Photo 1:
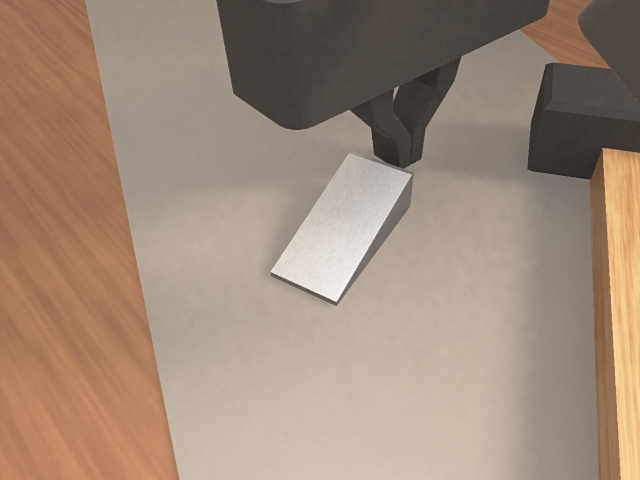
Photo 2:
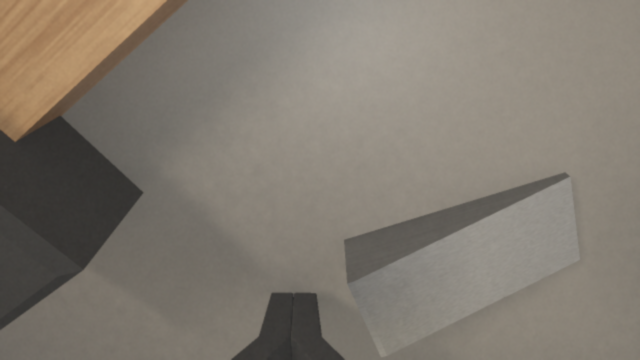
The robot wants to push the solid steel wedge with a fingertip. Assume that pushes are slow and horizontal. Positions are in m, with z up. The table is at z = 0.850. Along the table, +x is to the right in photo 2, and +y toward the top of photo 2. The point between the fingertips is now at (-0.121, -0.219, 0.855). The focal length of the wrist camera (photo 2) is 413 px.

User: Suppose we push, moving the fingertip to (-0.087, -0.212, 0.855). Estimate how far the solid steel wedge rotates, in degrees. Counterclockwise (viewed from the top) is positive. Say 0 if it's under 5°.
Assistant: 10

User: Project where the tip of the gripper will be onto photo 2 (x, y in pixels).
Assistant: (392, 297)

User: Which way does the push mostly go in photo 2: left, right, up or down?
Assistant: right

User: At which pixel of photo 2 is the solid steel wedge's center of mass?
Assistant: (439, 268)

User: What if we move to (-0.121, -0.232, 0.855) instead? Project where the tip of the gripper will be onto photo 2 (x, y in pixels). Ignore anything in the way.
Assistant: (295, 336)
